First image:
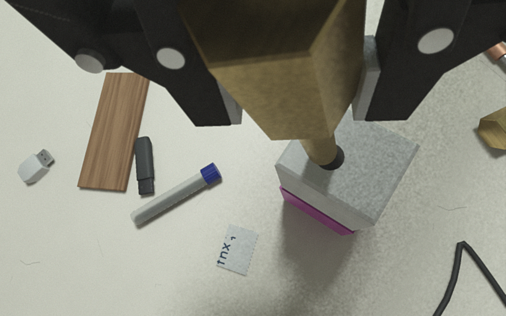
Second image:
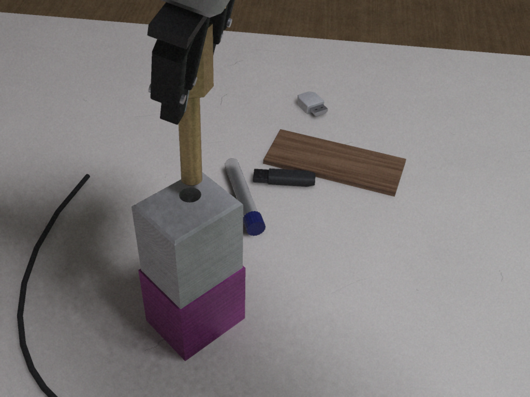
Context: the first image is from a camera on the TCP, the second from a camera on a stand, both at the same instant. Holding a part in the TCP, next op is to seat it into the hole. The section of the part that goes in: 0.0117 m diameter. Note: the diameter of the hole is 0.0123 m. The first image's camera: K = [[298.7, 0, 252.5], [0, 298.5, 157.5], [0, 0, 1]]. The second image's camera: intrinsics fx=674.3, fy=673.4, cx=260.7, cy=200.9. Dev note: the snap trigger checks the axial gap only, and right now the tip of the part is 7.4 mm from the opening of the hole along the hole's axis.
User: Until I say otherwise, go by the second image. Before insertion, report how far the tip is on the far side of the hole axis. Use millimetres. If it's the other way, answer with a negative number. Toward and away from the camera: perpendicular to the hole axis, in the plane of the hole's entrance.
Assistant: 3.3

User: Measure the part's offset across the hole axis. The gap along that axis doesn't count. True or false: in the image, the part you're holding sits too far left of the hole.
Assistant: False

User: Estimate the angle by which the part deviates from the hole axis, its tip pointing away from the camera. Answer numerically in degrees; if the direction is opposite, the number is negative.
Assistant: -9.1

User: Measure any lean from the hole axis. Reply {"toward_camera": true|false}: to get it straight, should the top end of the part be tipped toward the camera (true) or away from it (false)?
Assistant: {"toward_camera": true}

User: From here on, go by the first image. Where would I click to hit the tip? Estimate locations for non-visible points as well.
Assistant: [322, 151]

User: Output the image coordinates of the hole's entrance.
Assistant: [329, 156]

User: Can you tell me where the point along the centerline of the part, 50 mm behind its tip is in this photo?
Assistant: [304, 102]

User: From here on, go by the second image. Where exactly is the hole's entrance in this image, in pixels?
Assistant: [190, 194]

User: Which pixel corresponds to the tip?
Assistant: [191, 180]

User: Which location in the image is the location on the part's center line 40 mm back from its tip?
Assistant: [189, 116]

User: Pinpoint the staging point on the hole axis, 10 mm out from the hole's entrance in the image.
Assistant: [189, 181]

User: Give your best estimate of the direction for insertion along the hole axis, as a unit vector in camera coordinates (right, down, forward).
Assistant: [-0.02, 0.72, 0.69]

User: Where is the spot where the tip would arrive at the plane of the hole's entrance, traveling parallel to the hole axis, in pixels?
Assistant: [192, 190]

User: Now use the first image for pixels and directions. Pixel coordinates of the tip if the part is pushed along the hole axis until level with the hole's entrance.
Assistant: [321, 156]

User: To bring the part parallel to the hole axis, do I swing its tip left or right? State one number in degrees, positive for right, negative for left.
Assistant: -7.8
